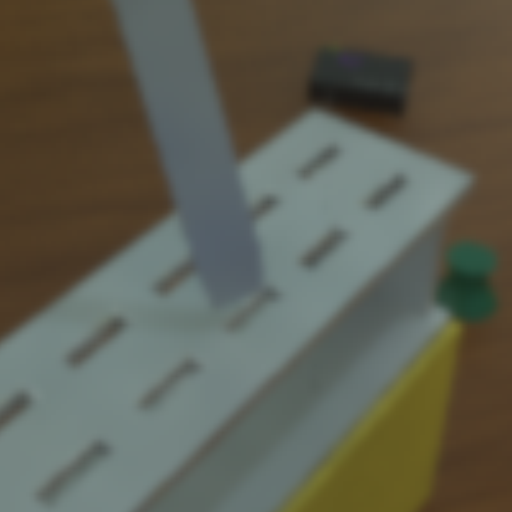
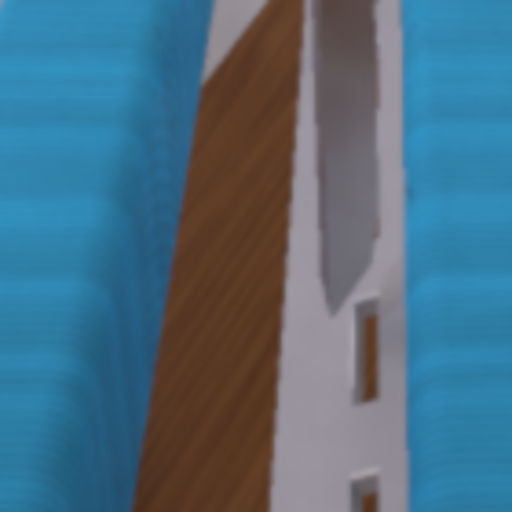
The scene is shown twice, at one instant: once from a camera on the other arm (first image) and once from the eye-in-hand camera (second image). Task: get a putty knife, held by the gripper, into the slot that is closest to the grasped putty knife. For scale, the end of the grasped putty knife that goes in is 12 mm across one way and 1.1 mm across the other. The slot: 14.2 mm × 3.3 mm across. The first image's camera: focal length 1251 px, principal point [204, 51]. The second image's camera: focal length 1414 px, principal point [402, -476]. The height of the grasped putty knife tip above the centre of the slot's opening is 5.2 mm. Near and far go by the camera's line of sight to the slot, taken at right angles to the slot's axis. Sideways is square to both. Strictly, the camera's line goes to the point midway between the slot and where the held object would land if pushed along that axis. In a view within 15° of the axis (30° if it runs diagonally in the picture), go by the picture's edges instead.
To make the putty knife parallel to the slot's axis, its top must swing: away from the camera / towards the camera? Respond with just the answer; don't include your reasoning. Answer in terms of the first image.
towards
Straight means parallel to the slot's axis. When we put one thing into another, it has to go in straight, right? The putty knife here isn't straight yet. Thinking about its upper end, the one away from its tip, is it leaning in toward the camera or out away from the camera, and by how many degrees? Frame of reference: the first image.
Out away from the camera, 10.9 degrees.
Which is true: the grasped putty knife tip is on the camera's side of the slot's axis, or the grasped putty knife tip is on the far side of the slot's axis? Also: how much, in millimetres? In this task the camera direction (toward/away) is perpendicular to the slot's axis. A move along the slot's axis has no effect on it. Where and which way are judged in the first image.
4 mm to the camera's side
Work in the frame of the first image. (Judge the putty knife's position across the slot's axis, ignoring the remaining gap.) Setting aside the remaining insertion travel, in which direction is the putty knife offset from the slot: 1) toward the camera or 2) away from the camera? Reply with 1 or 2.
1
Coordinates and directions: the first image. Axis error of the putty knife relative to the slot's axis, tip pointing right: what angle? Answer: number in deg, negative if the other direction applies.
18.1
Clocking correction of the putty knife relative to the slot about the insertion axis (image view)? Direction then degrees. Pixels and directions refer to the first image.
CCW 30.5 deg
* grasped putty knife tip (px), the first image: [239, 299]
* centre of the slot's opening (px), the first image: [253, 309]
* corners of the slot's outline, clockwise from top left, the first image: [221, 326], [268, 285], [283, 293], [237, 335]
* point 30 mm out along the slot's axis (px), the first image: [263, 170]
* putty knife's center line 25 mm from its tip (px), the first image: [201, 170]
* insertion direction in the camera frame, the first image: [-0.04, 0.87, 0.50]
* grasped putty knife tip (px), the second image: [351, 289]
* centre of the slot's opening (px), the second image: [365, 346]
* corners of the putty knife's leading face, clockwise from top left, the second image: [368, 260], [372, 262], [333, 318], [329, 316]
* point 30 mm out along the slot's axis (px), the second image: [271, 183]
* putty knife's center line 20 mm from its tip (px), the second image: [348, 169]
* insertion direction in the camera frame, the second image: [0.36, 0.86, 0.36]
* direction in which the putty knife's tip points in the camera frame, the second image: [0.00, 0.93, 0.36]
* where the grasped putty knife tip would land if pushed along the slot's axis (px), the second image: [366, 315]
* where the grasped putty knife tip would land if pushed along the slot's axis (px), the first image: [238, 322]
